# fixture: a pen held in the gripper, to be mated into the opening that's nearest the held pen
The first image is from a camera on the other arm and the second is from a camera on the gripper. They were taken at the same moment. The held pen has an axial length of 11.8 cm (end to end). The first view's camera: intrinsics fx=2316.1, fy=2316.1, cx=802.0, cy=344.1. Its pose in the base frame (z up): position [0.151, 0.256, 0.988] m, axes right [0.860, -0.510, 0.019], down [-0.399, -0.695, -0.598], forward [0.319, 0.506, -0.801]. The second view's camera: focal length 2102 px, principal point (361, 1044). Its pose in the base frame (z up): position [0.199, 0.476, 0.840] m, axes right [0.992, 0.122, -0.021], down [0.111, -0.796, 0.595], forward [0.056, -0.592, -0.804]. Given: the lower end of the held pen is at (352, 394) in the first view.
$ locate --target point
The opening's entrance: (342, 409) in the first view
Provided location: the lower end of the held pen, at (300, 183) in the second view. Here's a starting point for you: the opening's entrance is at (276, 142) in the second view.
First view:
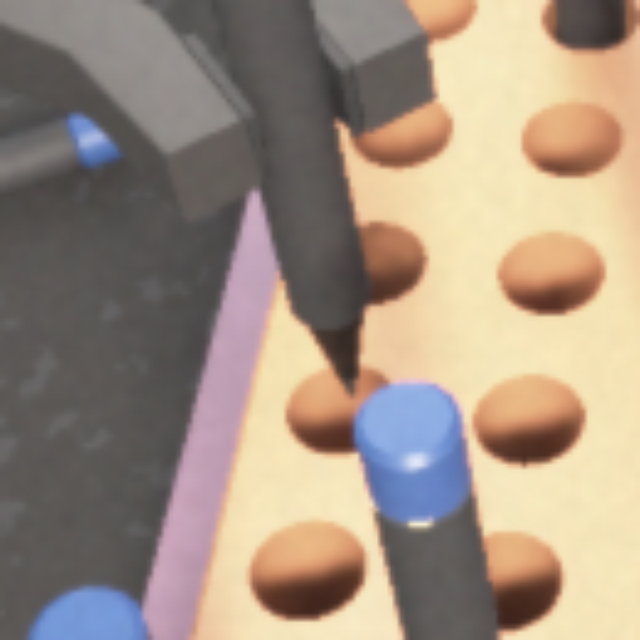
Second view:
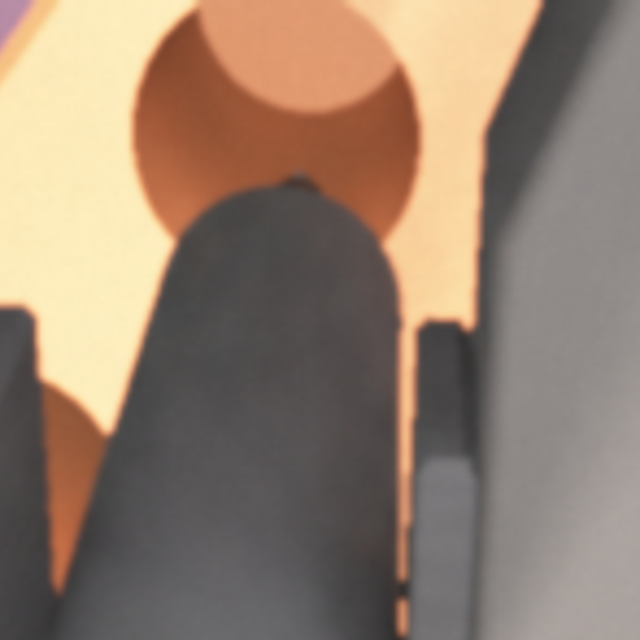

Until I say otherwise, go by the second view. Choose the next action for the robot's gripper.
It's lined up and straight, so guide it straight in.
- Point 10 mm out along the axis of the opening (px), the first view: (332, 367)
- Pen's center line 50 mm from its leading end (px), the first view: (297, 155)
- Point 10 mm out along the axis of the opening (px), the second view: (265, 192)
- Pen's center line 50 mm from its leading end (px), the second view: (238, 577)
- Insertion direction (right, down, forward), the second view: [0.02, -0.59, 0.80]
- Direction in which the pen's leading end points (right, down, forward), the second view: [0.02, -0.59, 0.80]
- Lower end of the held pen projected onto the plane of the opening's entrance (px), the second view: (303, 165)
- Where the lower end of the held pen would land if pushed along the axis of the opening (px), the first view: (355, 409)
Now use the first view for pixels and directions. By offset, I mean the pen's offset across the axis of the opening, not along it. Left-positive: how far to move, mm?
2 mm
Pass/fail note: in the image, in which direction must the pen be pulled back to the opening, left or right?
Left
